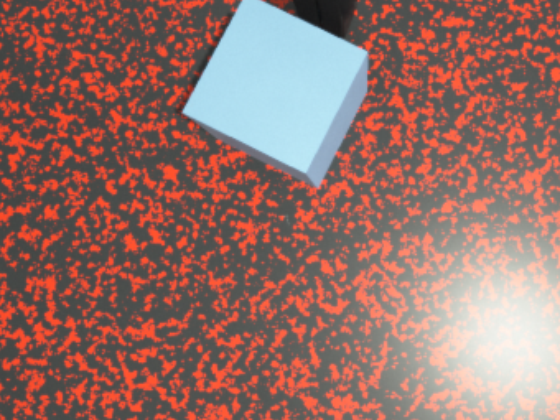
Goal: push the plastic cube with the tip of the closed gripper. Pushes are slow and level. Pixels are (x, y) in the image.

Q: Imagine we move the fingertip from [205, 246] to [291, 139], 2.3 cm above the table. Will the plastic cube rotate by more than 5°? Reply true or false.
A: true
